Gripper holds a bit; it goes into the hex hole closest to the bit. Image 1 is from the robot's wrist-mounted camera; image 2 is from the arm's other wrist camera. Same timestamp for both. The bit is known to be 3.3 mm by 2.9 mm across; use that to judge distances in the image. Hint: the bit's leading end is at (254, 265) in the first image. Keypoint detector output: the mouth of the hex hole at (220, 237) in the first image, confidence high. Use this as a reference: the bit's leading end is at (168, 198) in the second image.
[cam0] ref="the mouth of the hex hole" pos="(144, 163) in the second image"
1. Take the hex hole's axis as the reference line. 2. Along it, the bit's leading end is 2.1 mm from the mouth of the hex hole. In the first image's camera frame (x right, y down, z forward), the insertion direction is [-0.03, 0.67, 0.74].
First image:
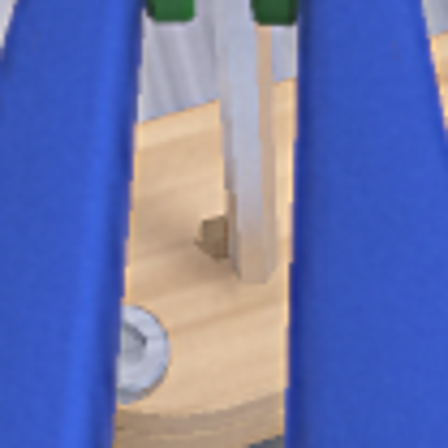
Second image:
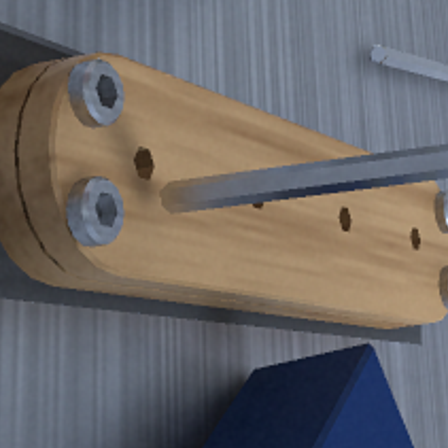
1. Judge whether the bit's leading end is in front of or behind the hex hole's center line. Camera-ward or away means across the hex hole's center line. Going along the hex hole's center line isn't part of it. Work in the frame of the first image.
in front
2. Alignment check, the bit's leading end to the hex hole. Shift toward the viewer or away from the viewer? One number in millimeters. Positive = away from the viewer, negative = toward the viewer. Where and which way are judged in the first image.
3
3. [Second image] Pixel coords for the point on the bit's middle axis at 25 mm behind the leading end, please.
(386, 169)
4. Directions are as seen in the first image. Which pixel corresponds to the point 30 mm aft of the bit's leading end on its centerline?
(244, 61)
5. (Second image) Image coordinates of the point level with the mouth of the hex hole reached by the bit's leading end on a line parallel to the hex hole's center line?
(149, 201)
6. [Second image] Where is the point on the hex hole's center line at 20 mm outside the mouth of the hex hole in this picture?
(323, 133)
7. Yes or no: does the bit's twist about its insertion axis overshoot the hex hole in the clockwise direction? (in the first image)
Yes
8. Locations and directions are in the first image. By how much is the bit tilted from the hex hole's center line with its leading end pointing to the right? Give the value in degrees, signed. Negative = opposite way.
3
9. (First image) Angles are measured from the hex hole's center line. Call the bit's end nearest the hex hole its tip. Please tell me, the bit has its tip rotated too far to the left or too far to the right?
Too far to the right.
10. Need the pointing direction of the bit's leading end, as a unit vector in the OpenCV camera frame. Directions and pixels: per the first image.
[0.03, 0.62, 0.79]
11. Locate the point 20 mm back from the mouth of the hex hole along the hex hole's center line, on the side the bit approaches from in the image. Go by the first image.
(230, 88)
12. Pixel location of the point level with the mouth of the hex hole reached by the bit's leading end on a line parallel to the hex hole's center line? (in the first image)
(252, 280)
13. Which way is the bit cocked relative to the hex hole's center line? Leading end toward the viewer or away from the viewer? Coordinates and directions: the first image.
away
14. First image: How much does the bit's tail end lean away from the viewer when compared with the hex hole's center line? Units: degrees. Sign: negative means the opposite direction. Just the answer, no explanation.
-4
